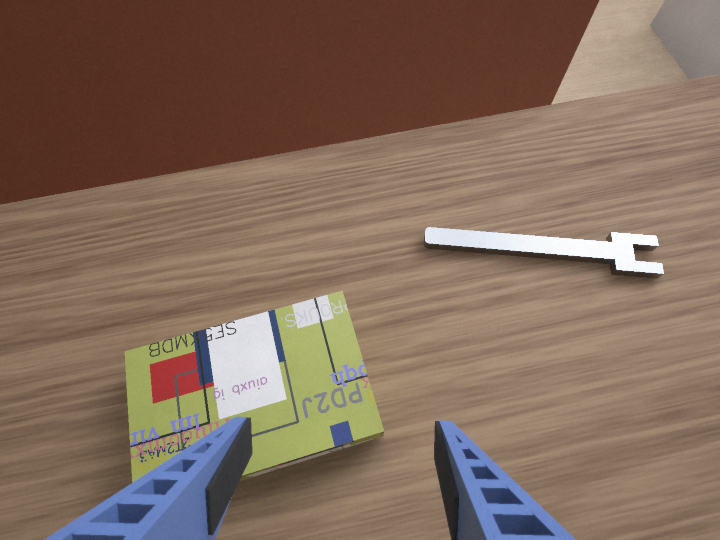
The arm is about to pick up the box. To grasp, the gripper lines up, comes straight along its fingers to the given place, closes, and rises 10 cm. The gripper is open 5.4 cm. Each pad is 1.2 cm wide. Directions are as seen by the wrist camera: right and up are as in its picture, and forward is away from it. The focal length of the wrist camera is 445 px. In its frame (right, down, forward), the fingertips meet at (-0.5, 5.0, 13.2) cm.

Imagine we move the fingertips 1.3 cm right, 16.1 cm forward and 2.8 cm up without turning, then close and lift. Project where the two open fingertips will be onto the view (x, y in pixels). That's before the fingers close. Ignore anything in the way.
(330, 301) and (412, 302)

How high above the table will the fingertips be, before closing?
3.1 cm

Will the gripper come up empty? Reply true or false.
true
